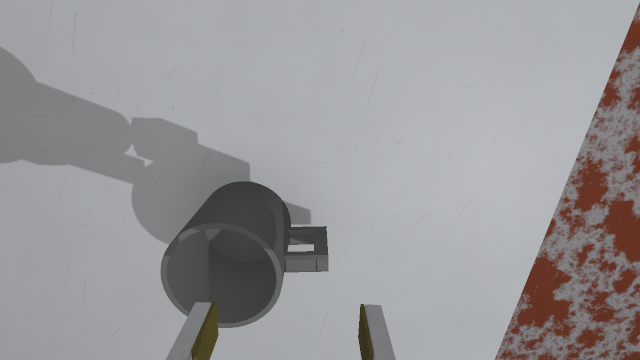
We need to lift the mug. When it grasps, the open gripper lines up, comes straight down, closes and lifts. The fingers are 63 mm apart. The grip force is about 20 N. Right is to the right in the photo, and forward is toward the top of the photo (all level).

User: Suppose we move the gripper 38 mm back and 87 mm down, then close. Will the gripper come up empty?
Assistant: Yes.

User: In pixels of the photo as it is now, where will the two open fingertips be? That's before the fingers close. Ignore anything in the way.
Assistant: (255, 279) and (343, 280)

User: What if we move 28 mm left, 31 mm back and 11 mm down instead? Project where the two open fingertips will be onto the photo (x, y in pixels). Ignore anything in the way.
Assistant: (172, 355) and (298, 357)

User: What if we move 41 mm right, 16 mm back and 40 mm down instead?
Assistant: (311, 293) and (422, 295)
